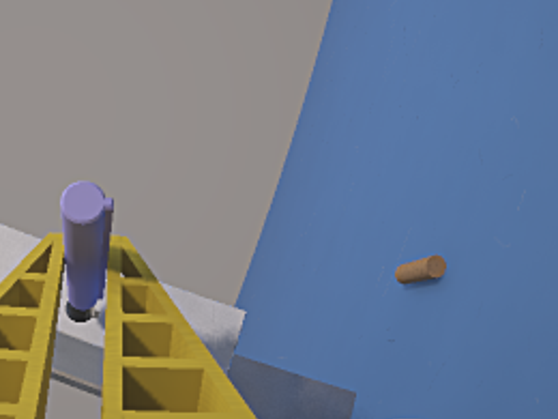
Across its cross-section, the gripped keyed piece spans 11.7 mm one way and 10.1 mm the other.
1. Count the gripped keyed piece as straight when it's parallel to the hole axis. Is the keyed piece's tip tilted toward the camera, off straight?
No.
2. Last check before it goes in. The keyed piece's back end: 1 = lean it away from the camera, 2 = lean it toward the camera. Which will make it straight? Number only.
1
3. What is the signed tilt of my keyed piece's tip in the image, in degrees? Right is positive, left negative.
2°
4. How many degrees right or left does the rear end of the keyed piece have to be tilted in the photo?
2° right.
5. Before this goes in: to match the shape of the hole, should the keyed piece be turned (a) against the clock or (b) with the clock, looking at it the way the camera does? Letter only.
b
